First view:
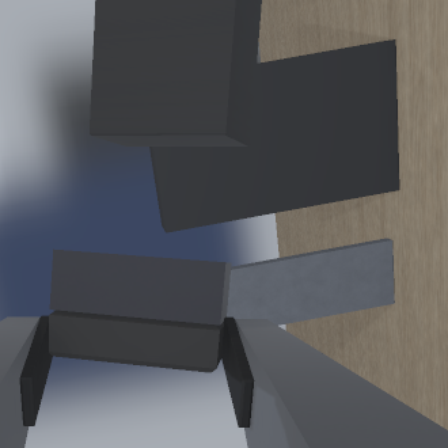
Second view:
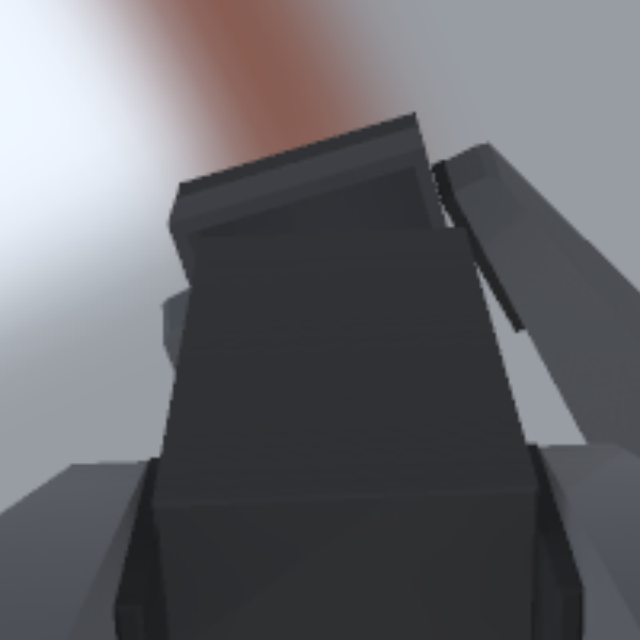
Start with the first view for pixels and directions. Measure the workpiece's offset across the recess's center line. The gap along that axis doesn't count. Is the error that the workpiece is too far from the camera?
Yes

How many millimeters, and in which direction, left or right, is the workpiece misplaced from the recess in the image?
3 mm, right

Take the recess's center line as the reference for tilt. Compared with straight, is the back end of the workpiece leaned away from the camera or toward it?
Toward the camera
